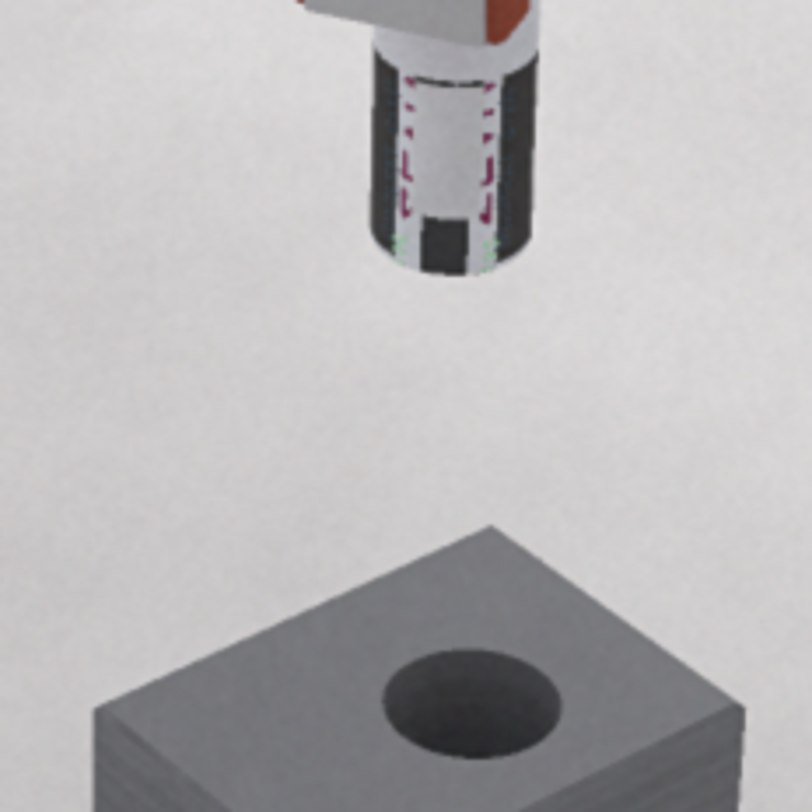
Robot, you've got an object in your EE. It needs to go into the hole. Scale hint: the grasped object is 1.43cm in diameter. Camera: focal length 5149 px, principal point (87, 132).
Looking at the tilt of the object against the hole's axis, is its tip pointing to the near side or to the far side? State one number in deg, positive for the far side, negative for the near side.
0

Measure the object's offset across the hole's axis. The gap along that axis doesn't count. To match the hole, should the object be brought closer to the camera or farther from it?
Closer

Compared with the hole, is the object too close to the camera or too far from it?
Too far

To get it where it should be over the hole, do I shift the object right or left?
right

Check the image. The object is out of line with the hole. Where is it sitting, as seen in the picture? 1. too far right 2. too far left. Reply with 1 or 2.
2
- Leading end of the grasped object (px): (450, 235)
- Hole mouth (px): (472, 703)
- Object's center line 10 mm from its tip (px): (453, 138)
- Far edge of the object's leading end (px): (452, 192)
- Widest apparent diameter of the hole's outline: 179 px
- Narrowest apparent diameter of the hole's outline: 109 px
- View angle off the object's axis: 57°
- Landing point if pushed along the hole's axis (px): (434, 695)
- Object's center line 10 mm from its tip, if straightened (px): (453, 138)
